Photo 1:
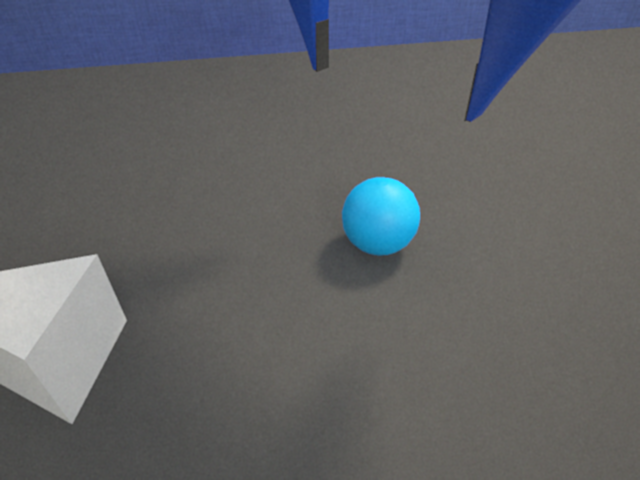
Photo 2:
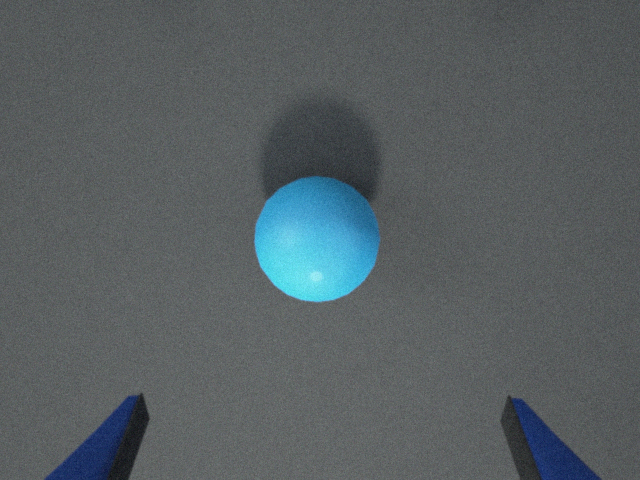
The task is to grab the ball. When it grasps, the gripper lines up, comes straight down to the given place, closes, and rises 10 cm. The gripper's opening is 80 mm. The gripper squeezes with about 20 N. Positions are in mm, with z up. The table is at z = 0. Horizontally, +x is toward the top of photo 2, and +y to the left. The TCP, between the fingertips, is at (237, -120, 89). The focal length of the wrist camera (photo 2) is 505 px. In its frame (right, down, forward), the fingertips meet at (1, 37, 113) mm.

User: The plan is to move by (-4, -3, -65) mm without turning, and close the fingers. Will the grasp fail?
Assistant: No

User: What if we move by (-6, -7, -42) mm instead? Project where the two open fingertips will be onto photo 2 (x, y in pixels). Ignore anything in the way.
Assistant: (216, 305) and (483, 307)

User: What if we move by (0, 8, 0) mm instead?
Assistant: (113, 405) and (469, 408)

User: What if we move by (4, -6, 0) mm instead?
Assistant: (171, 394) and (535, 397)

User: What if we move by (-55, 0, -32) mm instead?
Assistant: (204, 435) and (442, 437)
